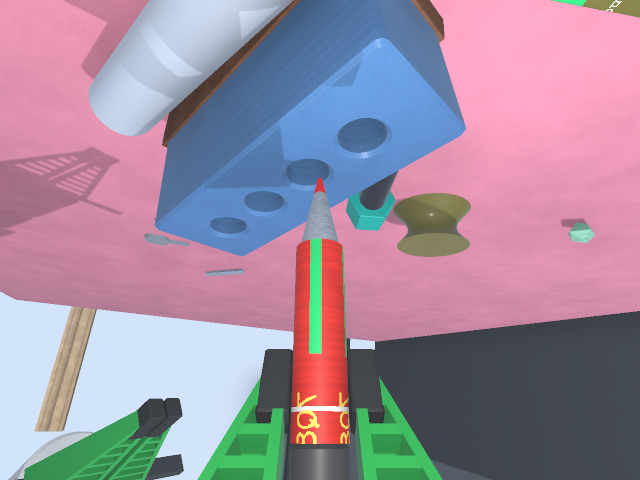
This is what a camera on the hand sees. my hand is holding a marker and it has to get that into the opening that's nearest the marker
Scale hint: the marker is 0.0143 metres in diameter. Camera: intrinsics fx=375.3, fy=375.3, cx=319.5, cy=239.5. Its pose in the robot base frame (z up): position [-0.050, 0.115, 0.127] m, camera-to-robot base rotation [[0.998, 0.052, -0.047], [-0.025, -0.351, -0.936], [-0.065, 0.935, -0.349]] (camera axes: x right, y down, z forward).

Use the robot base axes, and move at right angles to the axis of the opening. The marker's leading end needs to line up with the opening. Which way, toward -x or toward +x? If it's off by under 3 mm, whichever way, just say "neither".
-x
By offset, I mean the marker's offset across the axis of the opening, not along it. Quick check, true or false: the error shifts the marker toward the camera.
True
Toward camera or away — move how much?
1.0 mm away from the camera.
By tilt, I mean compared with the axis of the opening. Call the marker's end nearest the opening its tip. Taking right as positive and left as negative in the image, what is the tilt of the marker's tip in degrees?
3°
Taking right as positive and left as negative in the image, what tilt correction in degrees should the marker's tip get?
-3°
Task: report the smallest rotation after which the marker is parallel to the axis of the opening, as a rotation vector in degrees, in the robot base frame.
[0, 3, 0]
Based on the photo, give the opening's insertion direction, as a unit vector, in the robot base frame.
[-0.13, -0.12, -0.99]
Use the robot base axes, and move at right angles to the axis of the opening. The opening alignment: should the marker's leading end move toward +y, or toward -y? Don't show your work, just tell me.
-y
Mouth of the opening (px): (308, 175)
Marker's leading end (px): (320, 179)
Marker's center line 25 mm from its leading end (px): (320, 245)
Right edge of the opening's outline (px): (330, 174)
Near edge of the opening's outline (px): (306, 161)
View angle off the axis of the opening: 53°
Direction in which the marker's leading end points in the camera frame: [0.00, -0.89, 0.46]
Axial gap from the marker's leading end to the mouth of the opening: 2.5 mm
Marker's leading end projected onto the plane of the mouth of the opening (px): (319, 173)
